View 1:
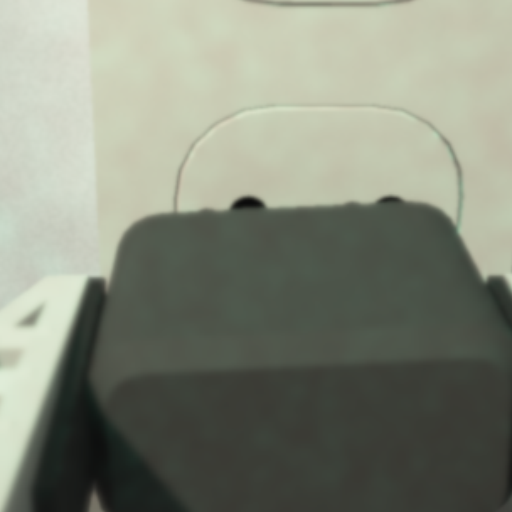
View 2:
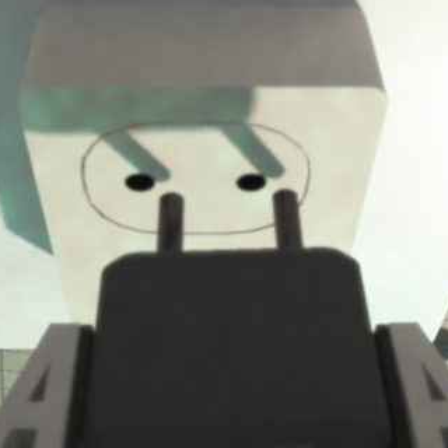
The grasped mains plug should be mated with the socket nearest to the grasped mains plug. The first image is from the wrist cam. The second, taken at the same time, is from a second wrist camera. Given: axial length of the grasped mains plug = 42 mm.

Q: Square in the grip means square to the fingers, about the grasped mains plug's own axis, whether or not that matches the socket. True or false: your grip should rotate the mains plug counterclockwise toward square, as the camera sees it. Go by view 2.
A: False

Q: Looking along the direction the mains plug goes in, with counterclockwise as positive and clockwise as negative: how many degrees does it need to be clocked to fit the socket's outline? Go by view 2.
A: -3°

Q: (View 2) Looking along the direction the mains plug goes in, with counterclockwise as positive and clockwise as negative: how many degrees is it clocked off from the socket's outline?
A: 3°

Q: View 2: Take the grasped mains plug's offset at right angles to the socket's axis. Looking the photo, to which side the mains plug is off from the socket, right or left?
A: Right

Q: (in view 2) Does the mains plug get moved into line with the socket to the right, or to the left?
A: left

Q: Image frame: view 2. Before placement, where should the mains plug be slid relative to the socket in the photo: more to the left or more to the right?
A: It should be slid more to the left.

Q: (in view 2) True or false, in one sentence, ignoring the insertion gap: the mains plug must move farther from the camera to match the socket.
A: False, it must not move farther from the camera.

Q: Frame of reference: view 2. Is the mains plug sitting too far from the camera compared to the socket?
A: Yes

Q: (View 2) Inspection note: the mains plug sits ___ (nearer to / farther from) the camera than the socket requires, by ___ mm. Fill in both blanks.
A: Farther from, 0.7 mm
